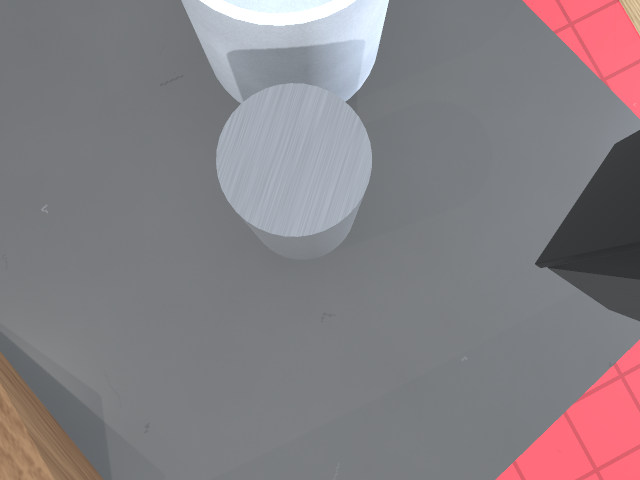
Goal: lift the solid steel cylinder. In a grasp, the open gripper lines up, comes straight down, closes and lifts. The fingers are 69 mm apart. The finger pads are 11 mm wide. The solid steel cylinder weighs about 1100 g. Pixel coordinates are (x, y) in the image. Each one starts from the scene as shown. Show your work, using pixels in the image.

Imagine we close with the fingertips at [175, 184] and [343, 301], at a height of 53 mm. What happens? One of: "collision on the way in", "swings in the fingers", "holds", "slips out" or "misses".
Way in: clear.
The fingers overlap it by 39 mm from their tips.
They meet a corner or a slope.
That's too steep for friction to hold.
Answer: slips out

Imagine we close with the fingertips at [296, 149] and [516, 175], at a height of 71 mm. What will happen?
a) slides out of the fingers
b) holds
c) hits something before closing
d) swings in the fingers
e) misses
Way in: a finger hits the solid steel cylinder at [296, 114].
Answer: c

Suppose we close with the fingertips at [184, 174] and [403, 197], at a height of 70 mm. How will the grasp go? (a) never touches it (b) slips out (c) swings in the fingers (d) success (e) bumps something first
Way in: clear.
The fingers overlap it by 21 mm from their tips.
Width at the pads: 43 mm
Once gripped, the pads press on it head-on.
Weight: about 1100 g
Center of mass: [299, 187], 4 mm horizontally from the middle of where it's gripped
The pads can hold that.
Answer: d

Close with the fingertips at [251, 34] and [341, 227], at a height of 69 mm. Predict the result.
Way in: a finger hits the mug at [223, 1].
Answer: A finger hits the mug on the way in.
